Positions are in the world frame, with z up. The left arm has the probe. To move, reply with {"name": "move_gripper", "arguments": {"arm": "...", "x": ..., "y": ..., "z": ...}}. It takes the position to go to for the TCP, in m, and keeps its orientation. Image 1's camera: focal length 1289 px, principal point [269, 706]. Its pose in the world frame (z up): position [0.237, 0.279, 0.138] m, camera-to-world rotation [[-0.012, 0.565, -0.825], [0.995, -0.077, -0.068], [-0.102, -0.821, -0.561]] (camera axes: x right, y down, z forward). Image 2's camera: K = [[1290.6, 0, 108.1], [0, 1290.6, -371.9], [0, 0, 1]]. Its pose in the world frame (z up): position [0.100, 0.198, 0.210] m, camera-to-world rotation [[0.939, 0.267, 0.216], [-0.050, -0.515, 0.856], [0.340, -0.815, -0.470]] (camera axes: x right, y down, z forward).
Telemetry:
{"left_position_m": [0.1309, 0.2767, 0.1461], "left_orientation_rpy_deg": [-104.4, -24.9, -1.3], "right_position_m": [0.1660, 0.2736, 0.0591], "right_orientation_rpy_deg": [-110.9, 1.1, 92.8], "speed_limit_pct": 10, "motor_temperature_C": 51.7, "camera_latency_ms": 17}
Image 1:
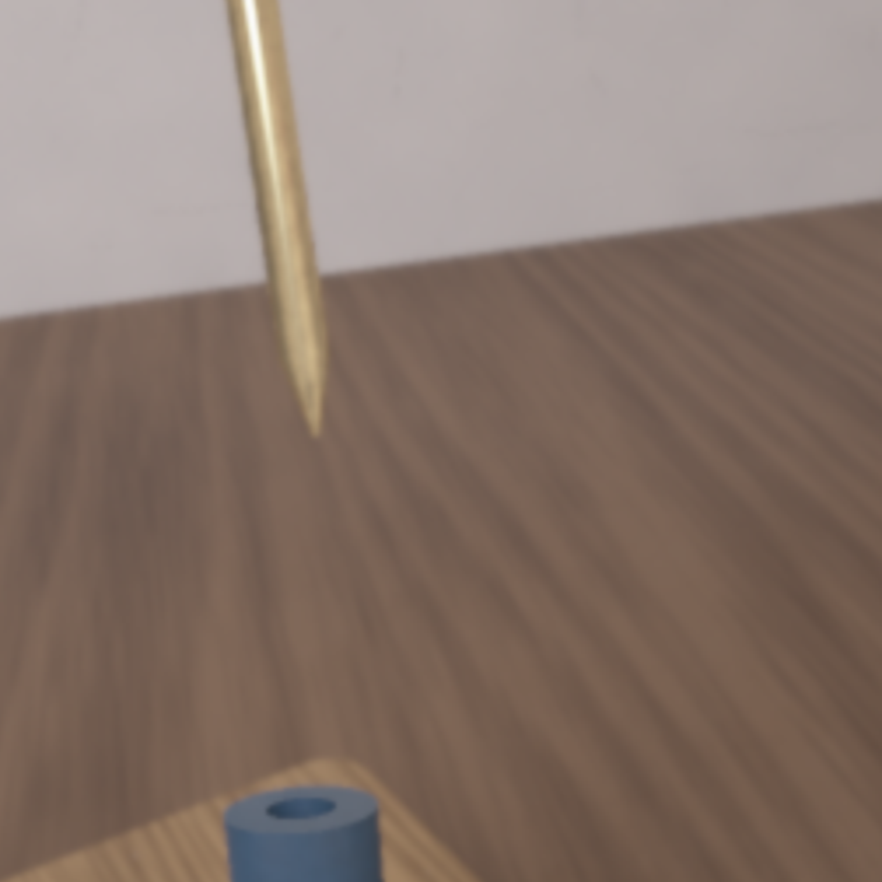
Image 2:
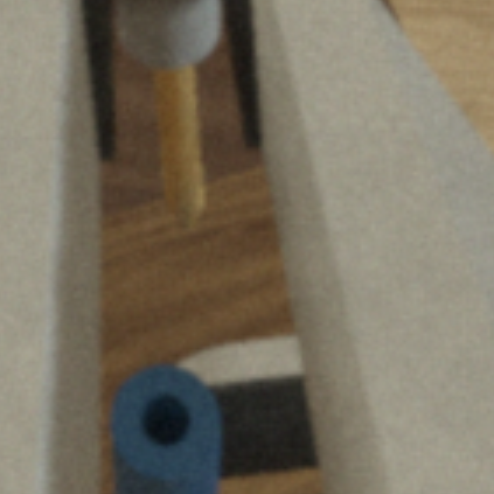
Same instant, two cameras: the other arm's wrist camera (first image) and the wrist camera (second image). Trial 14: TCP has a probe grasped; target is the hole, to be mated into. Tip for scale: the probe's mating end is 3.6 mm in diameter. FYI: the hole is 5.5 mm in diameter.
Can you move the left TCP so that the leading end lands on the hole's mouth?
{"name": "move_gripper", "arguments": {"arm": "left", "x": 0.1387, "y": 0.2731, "z": 0.1189}}
